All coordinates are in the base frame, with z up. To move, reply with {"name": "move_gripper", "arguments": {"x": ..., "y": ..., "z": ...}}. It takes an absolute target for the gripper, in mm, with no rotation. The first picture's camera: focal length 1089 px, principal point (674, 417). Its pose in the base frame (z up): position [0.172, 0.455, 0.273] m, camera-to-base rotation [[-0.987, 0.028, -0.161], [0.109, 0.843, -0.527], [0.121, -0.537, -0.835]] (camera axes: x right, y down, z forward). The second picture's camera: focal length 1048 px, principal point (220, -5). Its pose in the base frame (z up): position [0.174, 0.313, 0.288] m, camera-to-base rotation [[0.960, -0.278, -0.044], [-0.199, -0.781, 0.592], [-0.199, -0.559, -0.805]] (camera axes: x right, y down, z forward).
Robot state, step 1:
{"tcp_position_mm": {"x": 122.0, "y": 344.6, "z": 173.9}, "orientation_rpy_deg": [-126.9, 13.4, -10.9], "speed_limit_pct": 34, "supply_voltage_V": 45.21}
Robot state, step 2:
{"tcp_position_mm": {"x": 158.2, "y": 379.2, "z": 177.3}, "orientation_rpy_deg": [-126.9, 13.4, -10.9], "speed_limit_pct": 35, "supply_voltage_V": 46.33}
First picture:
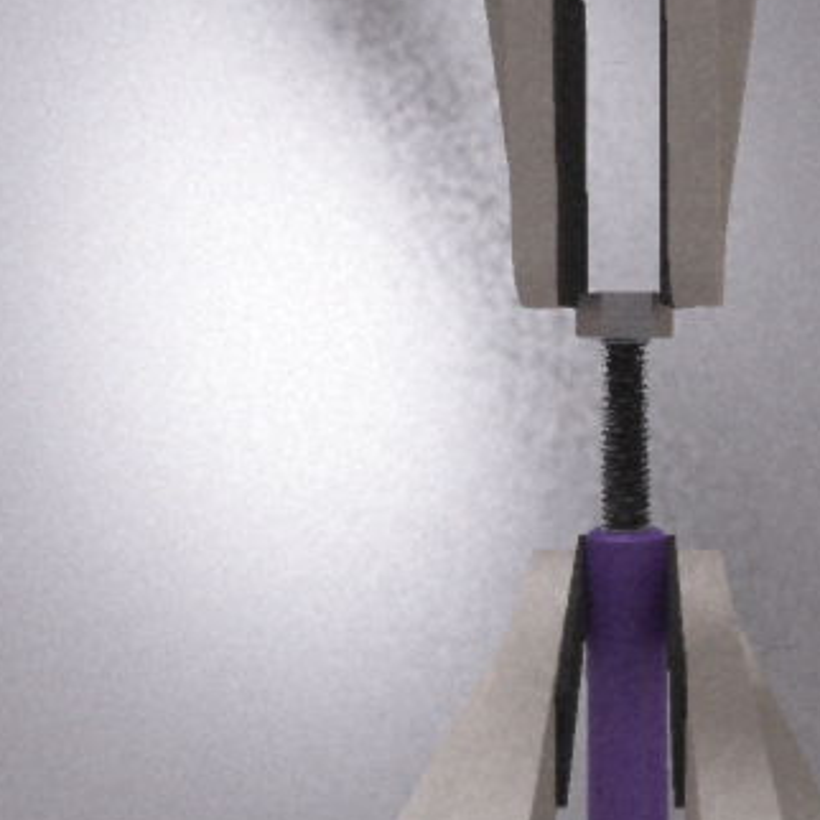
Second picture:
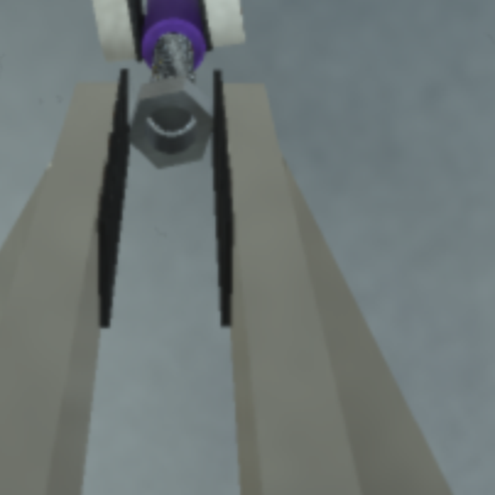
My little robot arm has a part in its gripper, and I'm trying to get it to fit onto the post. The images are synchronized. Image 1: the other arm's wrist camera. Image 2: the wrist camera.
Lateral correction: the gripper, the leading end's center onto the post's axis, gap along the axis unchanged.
{"name": "move_gripper", "arguments": {"x": 158.2, "y": 379.2, "z": 177.3}}
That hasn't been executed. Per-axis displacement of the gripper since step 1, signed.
{"x": 36.2, "y": 34.6, "z": 3.4}
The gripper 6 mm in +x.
{"name": "move_gripper", "arguments": {"x": 164.2, "y": 379.2, "z": 177.3}}
